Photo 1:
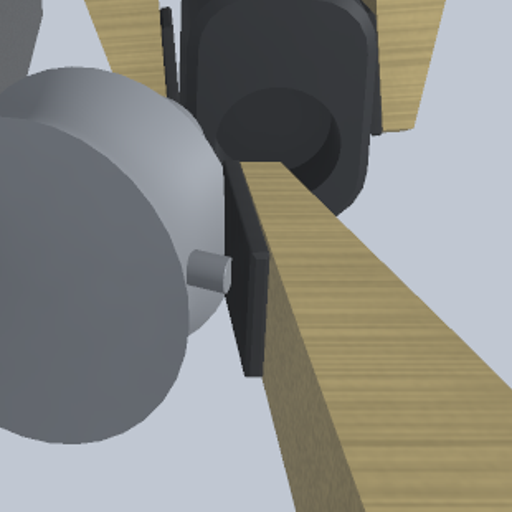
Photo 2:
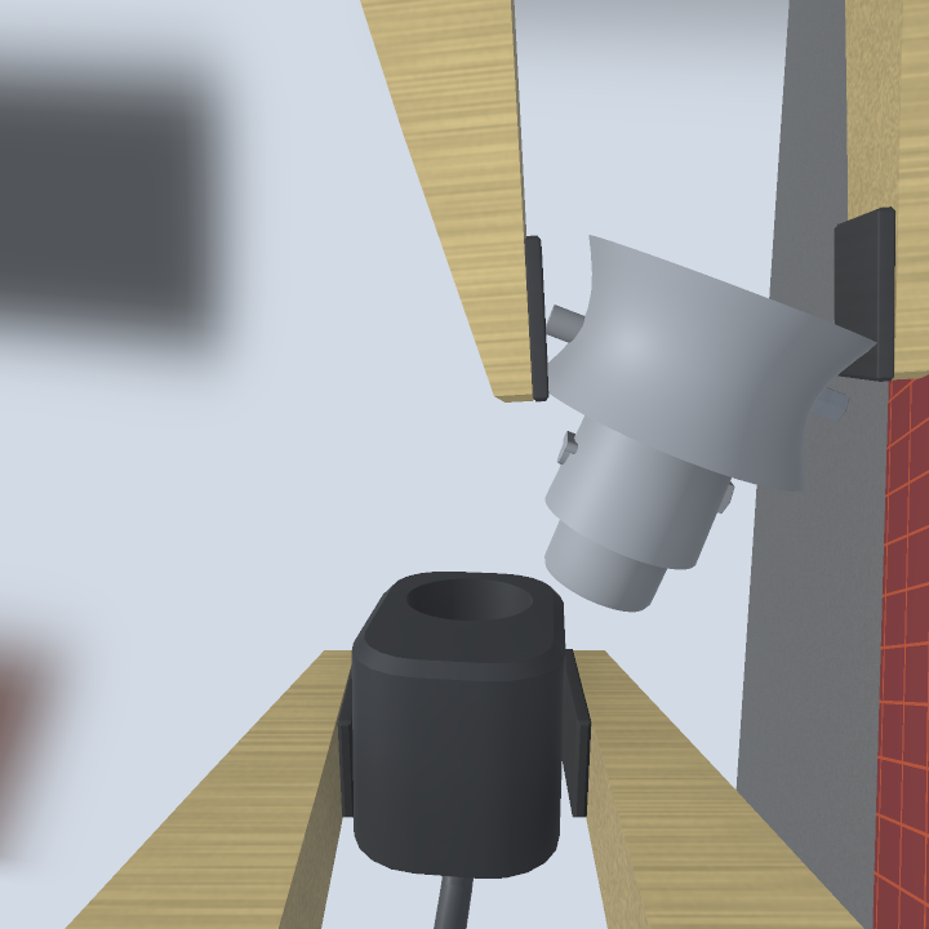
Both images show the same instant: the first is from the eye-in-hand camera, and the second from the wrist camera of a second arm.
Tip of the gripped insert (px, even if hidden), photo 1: (156, 145)
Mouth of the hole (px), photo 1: (277, 144)
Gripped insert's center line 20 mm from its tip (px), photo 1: (96, 207)
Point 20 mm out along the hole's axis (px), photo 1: (298, 226)
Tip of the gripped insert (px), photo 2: (595, 581)
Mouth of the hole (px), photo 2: (469, 598)
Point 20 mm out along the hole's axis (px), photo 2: (471, 443)
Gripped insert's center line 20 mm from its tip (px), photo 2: (661, 436)
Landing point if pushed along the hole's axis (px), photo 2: (594, 605)
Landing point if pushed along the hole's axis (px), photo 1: (156, 134)
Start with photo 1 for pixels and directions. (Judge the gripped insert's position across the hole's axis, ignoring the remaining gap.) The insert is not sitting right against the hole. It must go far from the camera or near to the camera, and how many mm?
Far from the camera, by 3.3 mm.
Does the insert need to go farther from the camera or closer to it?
Farther from the camera, by 3.3 mm.
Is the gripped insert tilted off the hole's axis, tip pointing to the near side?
No
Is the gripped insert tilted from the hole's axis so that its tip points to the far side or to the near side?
Far side
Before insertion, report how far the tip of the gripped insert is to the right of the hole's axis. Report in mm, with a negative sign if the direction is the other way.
-15.5
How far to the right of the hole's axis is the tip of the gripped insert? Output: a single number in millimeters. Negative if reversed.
-15.5
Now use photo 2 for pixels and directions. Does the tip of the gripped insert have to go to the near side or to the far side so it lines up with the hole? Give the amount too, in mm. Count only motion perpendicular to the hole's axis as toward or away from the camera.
Far side, 1.1 mm
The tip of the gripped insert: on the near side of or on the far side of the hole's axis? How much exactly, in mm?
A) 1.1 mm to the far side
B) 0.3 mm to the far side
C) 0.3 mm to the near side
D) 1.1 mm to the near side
D
